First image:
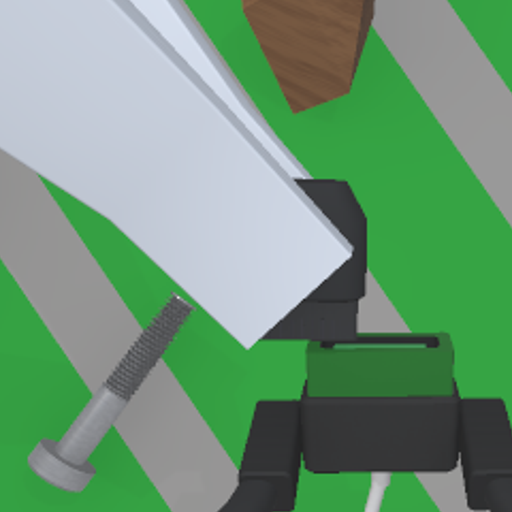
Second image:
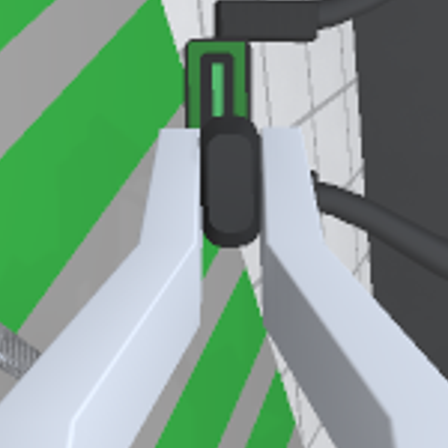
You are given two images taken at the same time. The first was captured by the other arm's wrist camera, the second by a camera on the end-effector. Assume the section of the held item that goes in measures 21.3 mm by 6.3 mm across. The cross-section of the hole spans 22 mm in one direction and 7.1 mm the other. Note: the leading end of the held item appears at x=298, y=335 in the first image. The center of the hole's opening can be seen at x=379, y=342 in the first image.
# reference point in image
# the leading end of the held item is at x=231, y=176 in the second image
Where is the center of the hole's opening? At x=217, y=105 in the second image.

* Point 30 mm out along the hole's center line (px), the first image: x=378, y=171
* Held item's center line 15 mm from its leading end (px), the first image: x=296, y=251
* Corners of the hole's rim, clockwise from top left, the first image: x=321, y=336, x=437, y=335, x=440, y=347, x=319, y=348
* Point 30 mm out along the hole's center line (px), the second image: x=214, y=104
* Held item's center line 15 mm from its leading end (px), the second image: x=230, y=180
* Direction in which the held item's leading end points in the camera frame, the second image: [0.00, -0.01, 1.00]
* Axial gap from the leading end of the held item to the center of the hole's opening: 2.2 mm
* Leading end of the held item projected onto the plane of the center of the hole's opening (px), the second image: x=231, y=176
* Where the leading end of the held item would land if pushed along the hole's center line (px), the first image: x=299, y=347
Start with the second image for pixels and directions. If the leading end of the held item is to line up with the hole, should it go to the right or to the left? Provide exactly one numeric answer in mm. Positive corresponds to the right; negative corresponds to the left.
-2.9
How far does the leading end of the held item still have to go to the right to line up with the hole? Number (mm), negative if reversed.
-2.9
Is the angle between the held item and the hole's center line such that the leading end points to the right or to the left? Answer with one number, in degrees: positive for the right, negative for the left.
0
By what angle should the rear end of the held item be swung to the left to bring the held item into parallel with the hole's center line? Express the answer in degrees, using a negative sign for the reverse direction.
0
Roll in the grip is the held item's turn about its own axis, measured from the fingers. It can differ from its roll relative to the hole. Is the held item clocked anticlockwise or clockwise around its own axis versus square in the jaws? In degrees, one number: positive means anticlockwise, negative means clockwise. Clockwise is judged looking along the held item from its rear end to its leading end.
1
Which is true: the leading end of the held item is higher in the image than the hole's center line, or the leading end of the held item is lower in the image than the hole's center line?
Lower
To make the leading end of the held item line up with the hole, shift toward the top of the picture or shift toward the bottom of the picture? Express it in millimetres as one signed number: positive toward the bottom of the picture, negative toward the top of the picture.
-14.7
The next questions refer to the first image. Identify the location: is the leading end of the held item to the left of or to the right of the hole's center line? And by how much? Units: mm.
14.8 mm left
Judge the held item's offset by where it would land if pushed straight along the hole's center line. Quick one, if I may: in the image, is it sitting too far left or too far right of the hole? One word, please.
left
